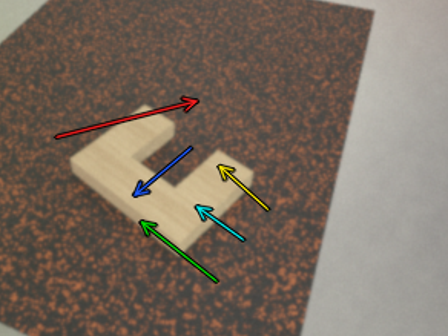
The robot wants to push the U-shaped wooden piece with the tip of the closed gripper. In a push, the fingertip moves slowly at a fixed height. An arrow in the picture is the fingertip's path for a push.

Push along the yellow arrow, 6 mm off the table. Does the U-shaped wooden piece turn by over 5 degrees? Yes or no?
Yes
